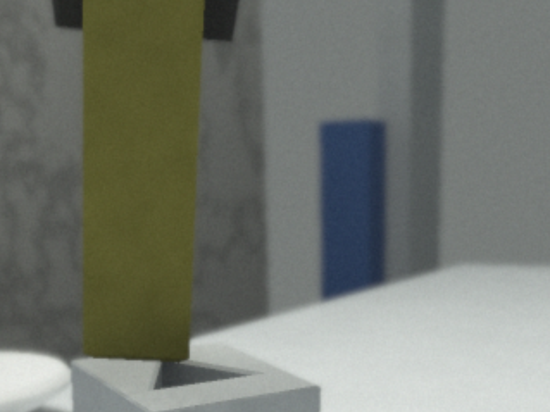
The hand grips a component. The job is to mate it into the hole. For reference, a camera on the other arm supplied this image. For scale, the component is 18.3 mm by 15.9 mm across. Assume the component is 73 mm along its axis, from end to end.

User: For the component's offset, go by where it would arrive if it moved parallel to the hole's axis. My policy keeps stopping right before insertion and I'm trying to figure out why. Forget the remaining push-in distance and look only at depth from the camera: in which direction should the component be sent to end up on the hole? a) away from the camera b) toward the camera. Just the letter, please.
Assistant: b

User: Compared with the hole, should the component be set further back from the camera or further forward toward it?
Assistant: Further forward

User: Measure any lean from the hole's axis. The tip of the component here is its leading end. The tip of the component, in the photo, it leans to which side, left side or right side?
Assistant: left

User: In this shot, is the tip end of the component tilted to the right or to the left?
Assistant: It's tilted to the left.

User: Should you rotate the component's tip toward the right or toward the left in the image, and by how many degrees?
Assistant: Toward the right, 3°

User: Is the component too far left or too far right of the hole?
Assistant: left
